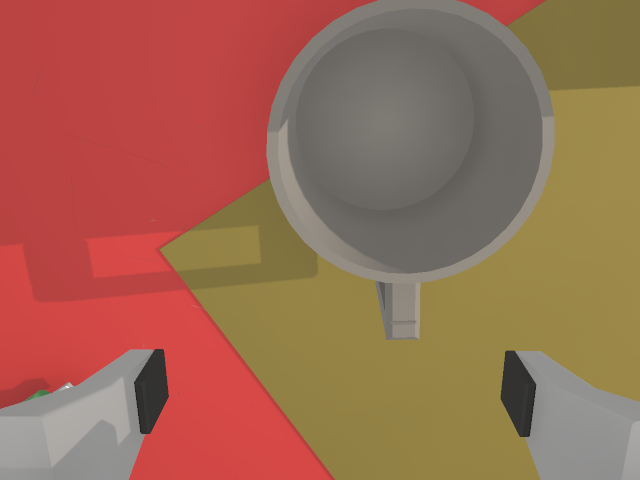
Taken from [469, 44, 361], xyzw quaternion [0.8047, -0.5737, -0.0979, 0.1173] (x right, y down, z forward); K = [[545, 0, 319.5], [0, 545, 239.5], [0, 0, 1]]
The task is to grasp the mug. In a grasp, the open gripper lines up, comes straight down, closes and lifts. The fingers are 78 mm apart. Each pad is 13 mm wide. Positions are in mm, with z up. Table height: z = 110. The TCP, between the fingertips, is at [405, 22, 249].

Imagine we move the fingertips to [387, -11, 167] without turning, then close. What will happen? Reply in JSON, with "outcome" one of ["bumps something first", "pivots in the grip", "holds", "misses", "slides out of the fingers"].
{"outcome": "holds"}

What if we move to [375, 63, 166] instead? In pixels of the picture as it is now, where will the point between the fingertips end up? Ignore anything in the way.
[208, 292]

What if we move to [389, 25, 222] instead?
[303, 366]
